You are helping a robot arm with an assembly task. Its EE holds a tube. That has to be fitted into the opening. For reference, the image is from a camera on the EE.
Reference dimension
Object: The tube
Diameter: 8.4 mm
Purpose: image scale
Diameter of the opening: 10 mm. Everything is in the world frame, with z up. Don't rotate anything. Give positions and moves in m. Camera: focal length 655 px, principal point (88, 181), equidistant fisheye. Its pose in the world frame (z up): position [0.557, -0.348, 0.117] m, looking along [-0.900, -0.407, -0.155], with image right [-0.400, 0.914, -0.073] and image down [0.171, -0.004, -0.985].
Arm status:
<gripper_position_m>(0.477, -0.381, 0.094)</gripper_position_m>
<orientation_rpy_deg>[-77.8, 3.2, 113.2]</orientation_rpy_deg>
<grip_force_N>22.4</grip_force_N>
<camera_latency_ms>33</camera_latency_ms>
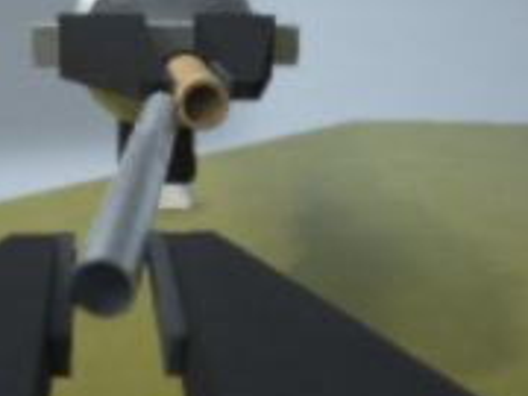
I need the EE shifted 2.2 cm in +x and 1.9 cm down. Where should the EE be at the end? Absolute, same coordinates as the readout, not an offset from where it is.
(0.499, -0.381, 0.075)
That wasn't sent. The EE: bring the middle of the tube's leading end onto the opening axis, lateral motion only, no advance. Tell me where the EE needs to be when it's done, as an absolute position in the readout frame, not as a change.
(0.473, -0.371, 0.093)
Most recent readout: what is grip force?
22.4 N
